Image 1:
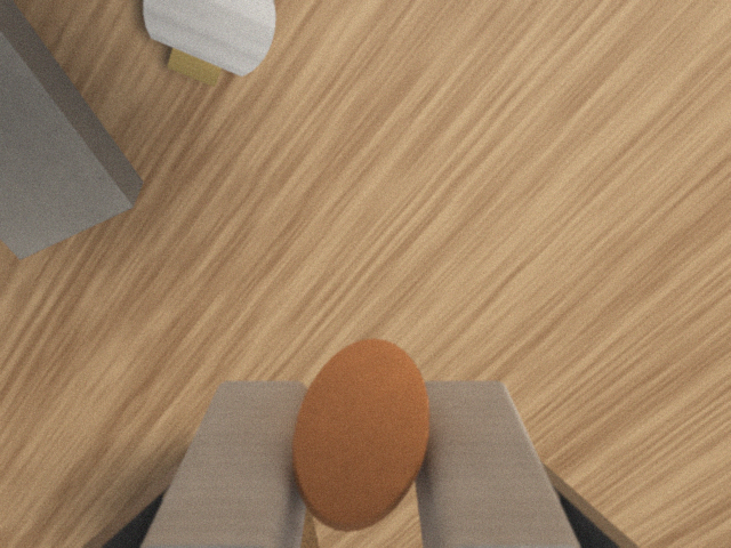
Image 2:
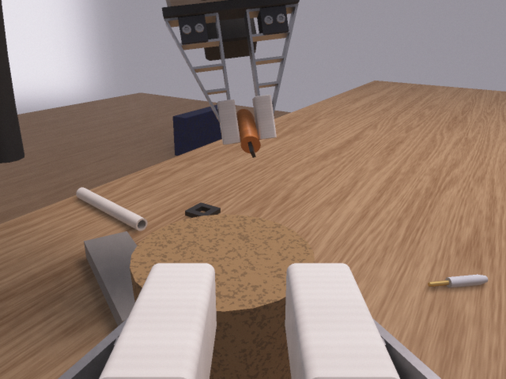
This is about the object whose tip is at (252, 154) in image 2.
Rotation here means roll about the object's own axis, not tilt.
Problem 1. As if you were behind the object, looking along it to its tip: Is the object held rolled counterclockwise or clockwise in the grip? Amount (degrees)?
15° clockwise

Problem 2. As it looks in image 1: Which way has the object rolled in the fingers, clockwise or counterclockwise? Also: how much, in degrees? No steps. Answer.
15° clockwise
